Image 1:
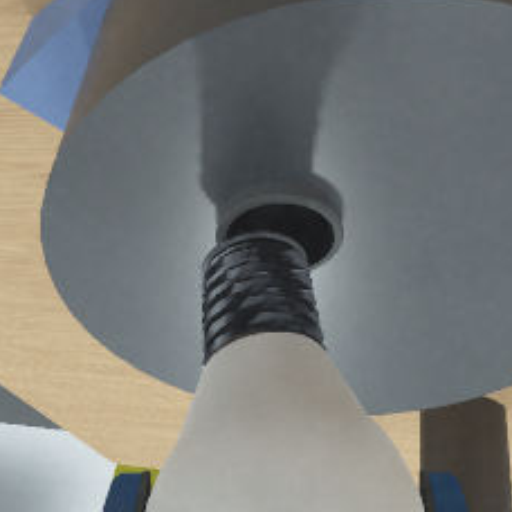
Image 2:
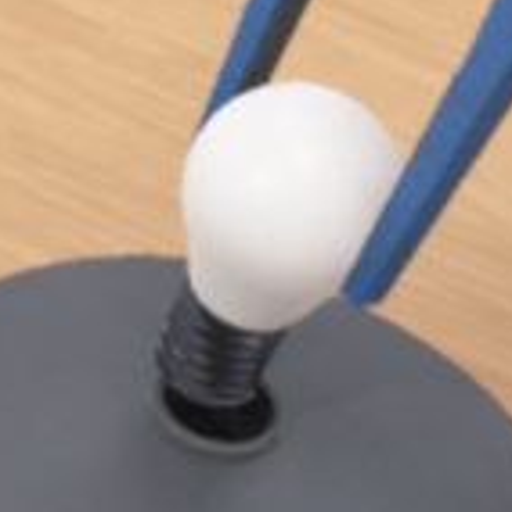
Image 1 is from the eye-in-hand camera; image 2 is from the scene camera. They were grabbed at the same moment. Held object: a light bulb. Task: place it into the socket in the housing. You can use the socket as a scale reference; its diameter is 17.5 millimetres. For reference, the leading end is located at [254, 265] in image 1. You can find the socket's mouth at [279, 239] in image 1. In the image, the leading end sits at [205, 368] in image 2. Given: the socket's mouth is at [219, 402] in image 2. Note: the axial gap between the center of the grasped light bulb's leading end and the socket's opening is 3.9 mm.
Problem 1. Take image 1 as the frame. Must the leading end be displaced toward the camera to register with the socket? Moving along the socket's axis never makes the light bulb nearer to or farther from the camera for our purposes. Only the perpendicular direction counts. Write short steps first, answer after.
Image 1: leading end at [254, 265], socket at [279, 239]
Image 2: leading end at [205, 368], socket at [219, 402]
Let g be the gap along the axis, d the offset away from image 1's camera, and s the offset to the right in image 1
s ≈ -3.9 mm
In image 1 it looks 3.6 mm out along the axis: 0.8 g + 0.59 d + 0.01 s = 3.6
In image 2 it looks 4.3 mm out along the axis: 0.75 g - 0.49 d - 0.44 s = 4.3
Solving: g = 4.0 mm, d = 0.8 mm
Answer: yes
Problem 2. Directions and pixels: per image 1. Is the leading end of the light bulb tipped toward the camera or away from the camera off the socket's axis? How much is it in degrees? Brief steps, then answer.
If it were straight, the light bulb would be seen about 55° from end-on
It's seen about 51° from end-on
Its tail end leans 55 - 51 = 4° toward the camera, so its leading end points away from the camera
Answer: away, 4°
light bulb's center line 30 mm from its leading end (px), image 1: [278, 483]
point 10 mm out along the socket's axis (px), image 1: [281, 298]
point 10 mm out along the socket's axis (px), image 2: [234, 353]
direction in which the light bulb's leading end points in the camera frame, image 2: [-0.36, 0.74, 0.56]
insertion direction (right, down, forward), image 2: [-0.25, 0.79, 0.56]
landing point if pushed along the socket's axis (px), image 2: [199, 387]
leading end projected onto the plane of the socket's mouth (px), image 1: [255, 243]
